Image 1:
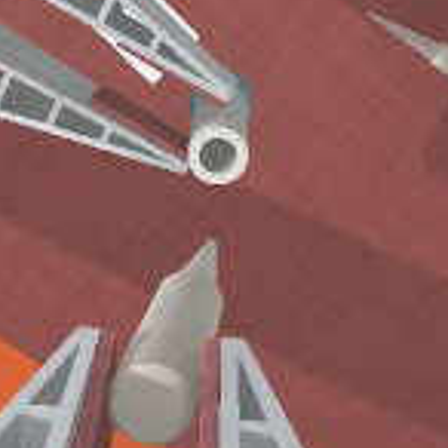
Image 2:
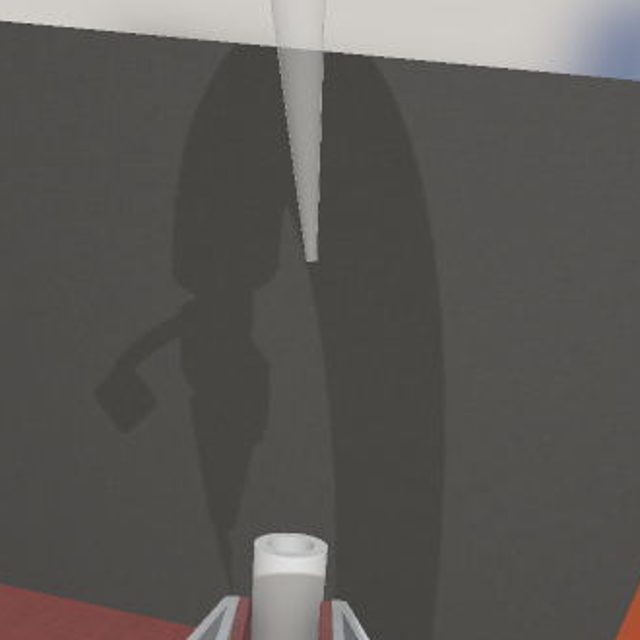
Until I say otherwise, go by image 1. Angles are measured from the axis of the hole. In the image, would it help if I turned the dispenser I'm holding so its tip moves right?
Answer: No

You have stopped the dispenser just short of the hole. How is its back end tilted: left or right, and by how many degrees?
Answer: Left, 5°

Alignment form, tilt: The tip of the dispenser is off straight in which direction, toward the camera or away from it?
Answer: The tip is off straight by 11° away from the camera.

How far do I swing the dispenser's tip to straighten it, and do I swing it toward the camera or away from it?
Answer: 11°, toward the camera
